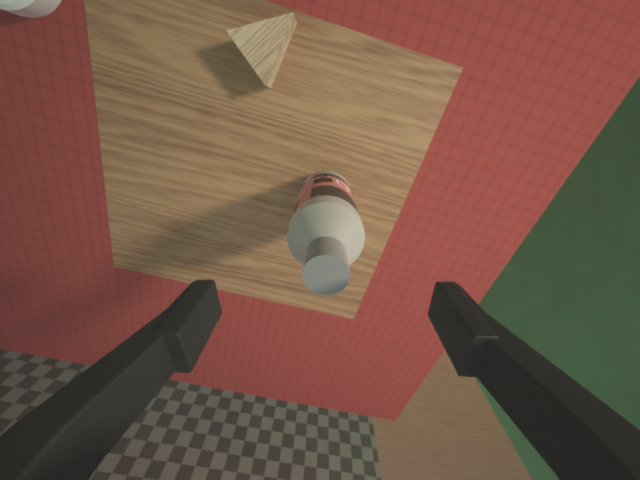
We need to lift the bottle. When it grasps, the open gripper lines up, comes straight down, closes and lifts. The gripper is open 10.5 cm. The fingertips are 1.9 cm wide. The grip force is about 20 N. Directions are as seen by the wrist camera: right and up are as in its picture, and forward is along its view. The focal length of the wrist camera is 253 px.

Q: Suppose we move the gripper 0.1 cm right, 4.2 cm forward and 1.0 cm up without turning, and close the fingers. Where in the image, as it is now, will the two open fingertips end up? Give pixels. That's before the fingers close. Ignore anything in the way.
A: (246, 267) and (404, 268)

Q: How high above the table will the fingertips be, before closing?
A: 13.8 cm

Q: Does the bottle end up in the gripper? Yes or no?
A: Yes
